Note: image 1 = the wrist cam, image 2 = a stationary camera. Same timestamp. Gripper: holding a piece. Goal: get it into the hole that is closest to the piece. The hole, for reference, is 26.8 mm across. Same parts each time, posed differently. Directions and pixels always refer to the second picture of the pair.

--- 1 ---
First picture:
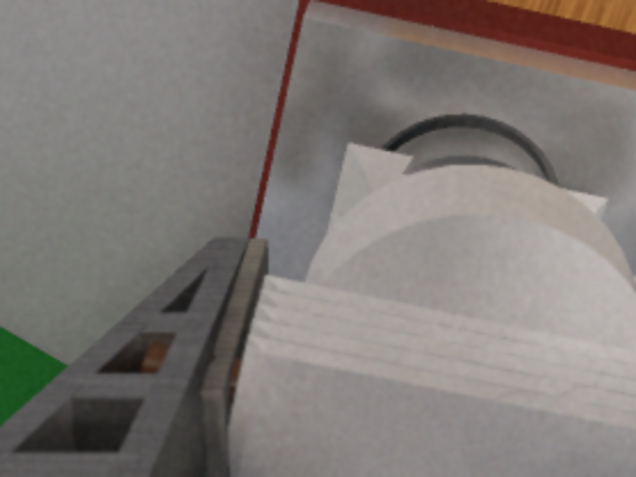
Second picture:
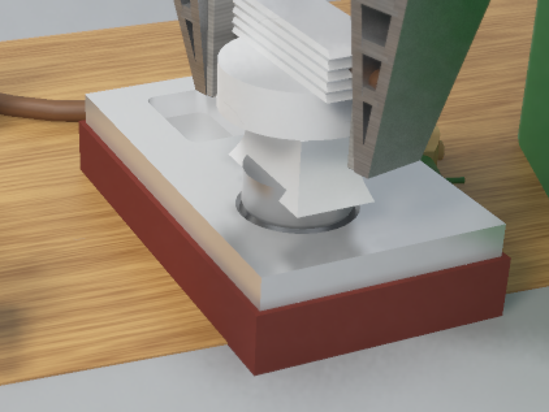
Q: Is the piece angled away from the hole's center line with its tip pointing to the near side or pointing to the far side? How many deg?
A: 0°

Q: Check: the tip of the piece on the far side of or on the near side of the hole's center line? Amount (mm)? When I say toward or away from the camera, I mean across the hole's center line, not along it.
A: 0.1 mm to the near side

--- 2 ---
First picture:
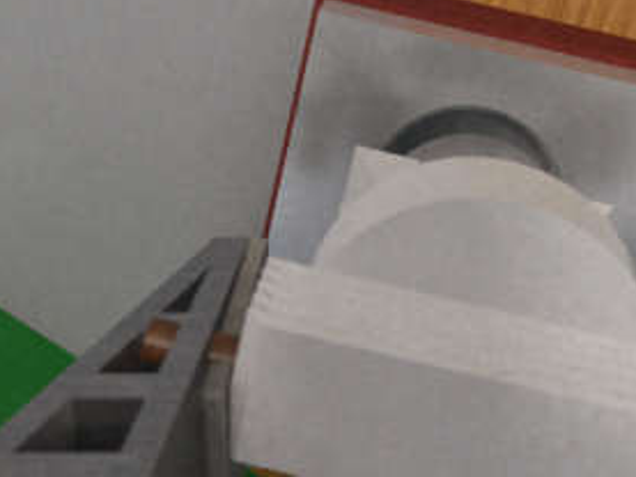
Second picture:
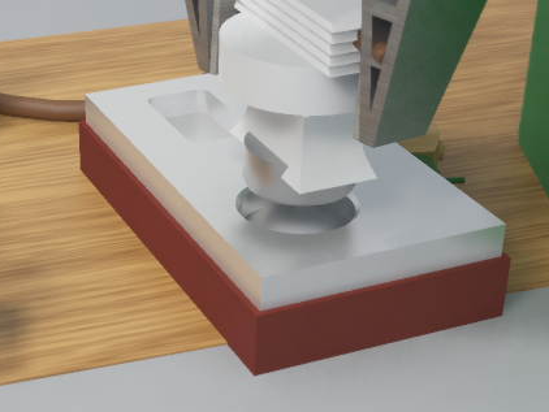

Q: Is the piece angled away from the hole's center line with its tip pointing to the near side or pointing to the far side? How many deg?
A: 0°

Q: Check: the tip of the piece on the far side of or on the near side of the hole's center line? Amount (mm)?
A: 0.3 mm to the far side

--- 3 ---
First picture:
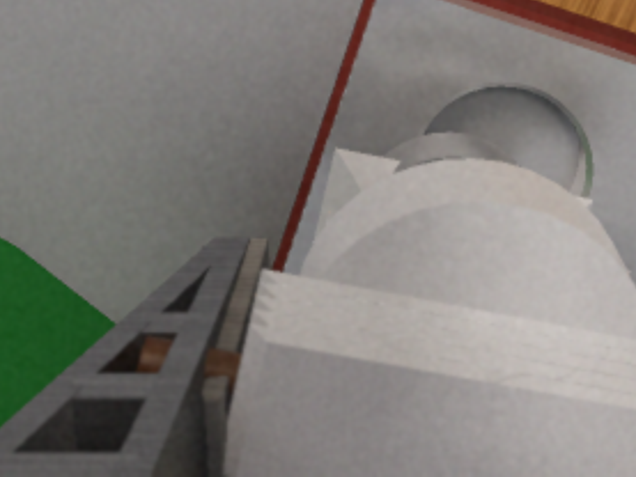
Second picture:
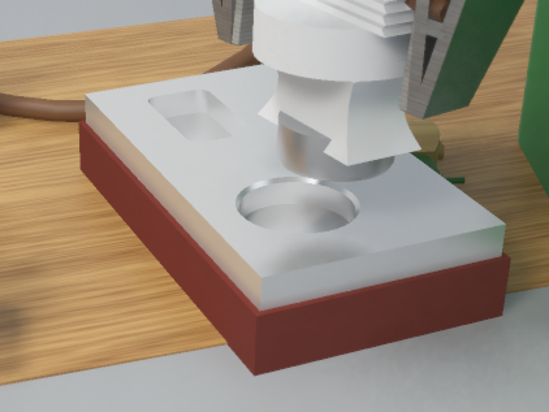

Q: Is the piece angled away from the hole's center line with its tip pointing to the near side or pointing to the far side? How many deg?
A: 3° to the near side

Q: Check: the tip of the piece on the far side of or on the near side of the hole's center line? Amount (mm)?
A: 5.4 mm to the near side

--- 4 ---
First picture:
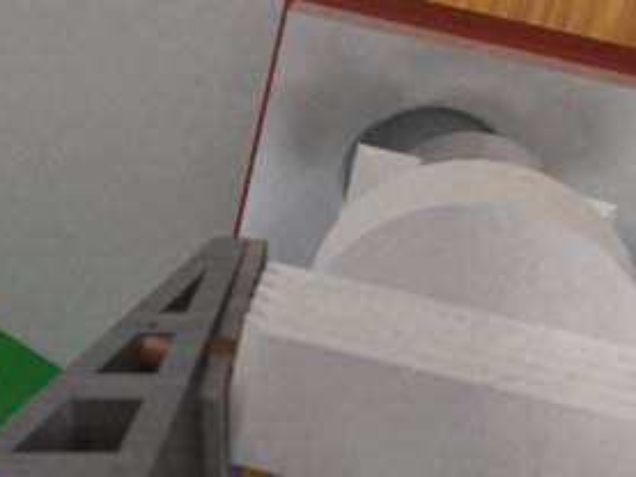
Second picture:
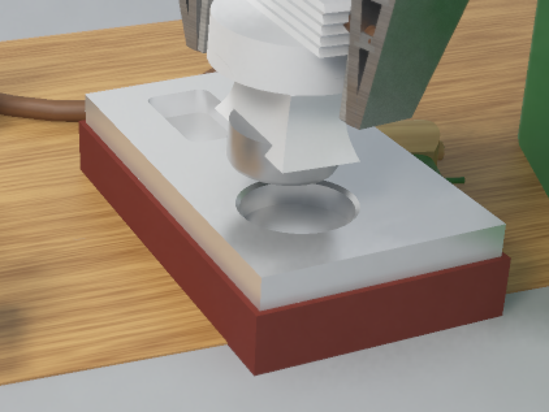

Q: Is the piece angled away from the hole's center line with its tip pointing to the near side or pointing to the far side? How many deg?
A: 1° to the far side

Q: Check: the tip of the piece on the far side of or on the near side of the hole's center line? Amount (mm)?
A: 3.4 mm to the far side
